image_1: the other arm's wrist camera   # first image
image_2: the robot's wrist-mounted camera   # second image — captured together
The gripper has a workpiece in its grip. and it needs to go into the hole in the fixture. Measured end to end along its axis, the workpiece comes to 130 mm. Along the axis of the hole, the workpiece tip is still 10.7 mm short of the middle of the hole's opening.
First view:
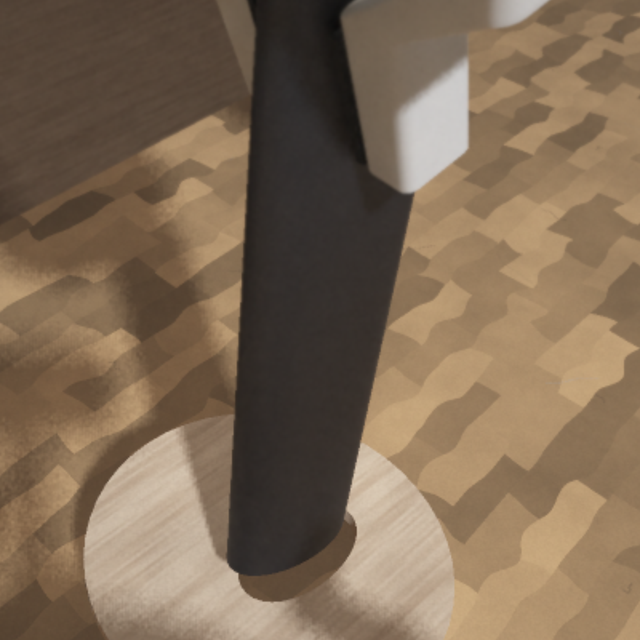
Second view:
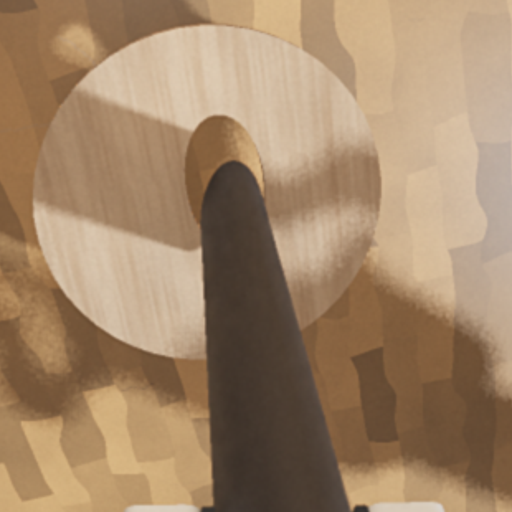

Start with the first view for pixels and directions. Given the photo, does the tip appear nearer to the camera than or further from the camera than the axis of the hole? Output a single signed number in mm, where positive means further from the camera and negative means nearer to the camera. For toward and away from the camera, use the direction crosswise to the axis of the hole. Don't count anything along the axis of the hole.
-5

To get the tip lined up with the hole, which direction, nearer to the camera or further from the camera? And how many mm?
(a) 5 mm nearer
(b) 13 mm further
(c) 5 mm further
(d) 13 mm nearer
c

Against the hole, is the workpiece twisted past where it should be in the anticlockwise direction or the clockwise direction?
clockwise

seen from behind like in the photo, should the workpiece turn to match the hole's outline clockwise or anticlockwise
anticlockwise

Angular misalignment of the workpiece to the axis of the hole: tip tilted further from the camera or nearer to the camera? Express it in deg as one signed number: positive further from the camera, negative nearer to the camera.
-2

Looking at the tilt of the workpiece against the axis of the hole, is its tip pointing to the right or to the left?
Right

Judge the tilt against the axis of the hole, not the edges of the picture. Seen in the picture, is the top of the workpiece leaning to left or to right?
left
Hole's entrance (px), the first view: [298, 550]
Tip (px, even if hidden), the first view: [285, 539]
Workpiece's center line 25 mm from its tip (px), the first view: [295, 470]
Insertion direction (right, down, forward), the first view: [-0.02, 0.65, 0.76]
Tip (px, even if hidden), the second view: [232, 222]
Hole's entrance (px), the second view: [225, 185]
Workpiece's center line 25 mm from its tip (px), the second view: [238, 263]
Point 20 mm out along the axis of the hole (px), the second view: [234, 211]
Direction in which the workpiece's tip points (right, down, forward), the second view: [-0.01, -0.45, 0.89]
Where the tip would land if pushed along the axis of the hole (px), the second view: [227, 207]
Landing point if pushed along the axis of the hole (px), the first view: [280, 563]
